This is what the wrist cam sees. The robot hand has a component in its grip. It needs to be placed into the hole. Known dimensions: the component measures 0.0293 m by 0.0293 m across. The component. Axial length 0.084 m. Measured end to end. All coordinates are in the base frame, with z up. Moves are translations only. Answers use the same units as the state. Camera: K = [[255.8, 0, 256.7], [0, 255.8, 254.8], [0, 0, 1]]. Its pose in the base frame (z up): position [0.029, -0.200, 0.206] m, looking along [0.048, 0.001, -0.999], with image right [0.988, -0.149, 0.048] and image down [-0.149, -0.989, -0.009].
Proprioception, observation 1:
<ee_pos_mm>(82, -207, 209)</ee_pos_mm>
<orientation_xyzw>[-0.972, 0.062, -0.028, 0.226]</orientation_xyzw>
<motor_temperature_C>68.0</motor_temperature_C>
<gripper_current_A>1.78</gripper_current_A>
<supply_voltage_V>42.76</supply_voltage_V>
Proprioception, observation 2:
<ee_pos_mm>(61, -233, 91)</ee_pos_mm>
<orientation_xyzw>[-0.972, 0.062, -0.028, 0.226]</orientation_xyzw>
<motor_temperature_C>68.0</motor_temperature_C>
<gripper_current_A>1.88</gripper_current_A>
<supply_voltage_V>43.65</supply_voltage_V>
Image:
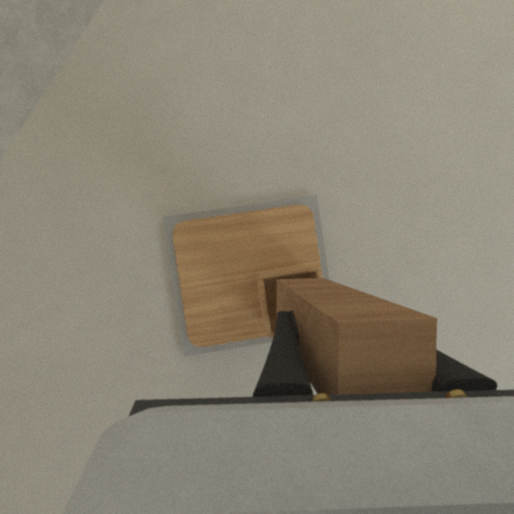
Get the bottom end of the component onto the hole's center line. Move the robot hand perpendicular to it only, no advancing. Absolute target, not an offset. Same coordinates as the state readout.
(58, -233, 91)
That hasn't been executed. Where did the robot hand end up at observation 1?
(82, -207, 209)
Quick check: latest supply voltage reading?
43.65 V
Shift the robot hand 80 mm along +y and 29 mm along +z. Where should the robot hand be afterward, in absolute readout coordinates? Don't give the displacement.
(61, -153, 120)
